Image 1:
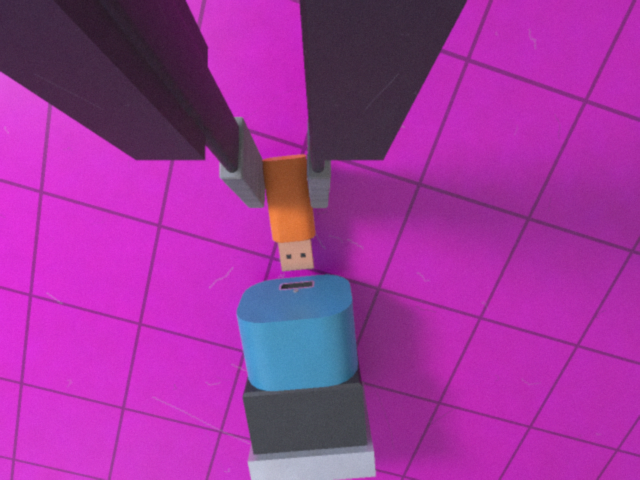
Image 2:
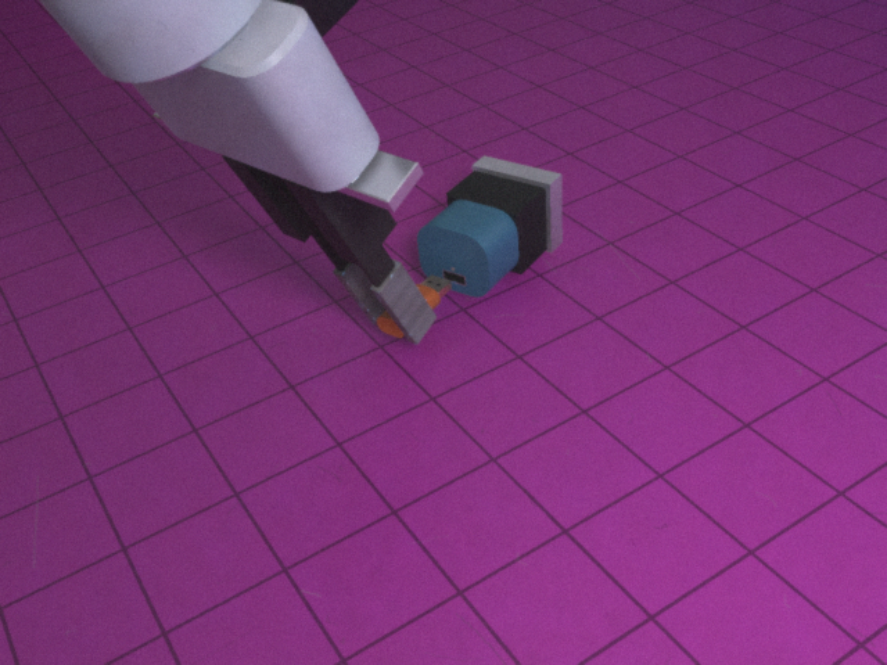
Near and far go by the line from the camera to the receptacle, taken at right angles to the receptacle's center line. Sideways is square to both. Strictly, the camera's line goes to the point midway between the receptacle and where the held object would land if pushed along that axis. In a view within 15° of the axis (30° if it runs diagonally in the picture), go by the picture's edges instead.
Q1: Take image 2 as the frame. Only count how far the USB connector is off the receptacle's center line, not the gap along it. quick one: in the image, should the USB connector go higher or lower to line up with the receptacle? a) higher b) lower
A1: b

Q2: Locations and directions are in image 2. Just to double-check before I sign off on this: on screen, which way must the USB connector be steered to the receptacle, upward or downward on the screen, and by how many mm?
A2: Downward, 2.9 mm

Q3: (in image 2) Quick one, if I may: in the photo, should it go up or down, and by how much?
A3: Down, 2.9 mm
